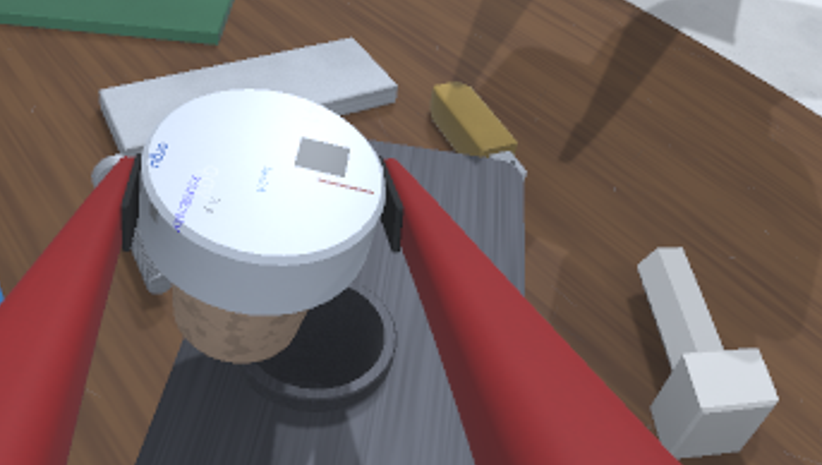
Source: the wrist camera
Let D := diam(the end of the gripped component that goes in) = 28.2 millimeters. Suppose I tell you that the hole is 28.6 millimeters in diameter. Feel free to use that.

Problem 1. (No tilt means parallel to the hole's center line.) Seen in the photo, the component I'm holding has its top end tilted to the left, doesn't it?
No
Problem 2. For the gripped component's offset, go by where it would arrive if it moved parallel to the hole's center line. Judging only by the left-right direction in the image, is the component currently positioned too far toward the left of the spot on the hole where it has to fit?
Yes
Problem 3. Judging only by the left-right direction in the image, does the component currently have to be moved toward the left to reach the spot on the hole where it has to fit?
No
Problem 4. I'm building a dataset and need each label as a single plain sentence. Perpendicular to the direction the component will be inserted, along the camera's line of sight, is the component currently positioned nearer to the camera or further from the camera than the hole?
It is positioned nearer to the camera.
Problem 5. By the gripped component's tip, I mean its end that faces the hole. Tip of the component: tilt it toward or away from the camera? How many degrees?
Toward, 3°
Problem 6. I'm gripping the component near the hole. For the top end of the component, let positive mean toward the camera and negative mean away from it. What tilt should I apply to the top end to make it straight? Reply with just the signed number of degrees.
-3
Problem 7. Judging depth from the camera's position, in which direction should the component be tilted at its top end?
Away from the camera's position
